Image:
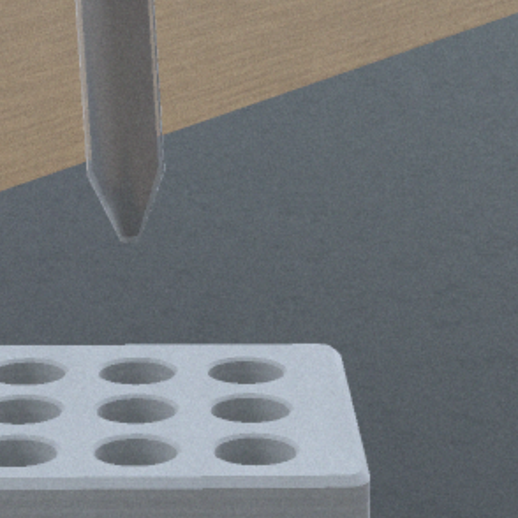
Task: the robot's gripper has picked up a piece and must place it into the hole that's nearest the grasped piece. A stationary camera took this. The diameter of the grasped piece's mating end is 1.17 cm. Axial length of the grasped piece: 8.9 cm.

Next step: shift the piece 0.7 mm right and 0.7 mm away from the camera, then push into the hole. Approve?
No. Swing the piece's rear end 3° right, pivoting on its leading end. Then make that move, and slide it straight in.
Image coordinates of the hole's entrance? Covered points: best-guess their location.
(135, 449)
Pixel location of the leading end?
(130, 240)
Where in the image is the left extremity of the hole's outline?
(94, 450)
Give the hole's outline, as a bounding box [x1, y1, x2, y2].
[94, 435, 176, 464]
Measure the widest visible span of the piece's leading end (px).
19
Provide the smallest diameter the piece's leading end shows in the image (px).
5
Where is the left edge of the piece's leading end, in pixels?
(120, 240)
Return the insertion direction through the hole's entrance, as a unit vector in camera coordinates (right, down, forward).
[-0.01, 0.98, 0.21]
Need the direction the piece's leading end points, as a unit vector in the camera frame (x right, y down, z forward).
[0.05, 0.97, 0.22]
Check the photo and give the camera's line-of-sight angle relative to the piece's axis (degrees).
74
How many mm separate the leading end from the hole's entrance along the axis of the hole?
33.8 mm
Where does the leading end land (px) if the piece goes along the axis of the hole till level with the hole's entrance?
(130, 451)
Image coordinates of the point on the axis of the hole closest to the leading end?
(135, 238)
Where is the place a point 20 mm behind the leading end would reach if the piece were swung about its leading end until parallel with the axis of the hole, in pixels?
(129, 110)
